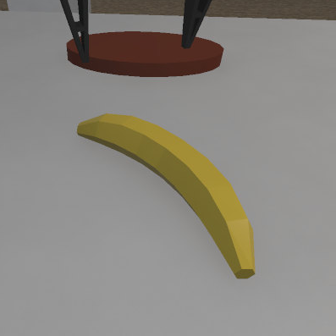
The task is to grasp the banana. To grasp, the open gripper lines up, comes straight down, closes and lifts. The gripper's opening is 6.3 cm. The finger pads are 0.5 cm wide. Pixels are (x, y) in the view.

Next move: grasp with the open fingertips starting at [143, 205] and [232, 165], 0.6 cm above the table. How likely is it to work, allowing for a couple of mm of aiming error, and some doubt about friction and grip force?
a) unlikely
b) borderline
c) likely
c
